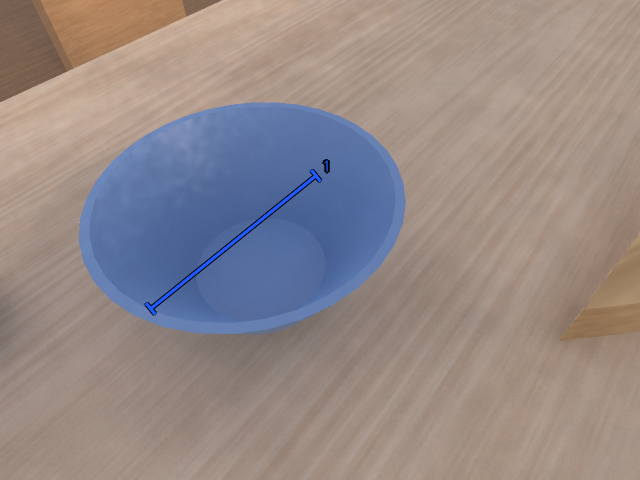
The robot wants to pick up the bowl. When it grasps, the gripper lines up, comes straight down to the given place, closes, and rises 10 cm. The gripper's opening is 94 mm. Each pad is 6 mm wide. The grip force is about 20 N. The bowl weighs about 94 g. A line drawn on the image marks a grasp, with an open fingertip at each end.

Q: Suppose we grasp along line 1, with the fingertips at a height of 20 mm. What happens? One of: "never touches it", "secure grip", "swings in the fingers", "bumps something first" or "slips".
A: bumps something first
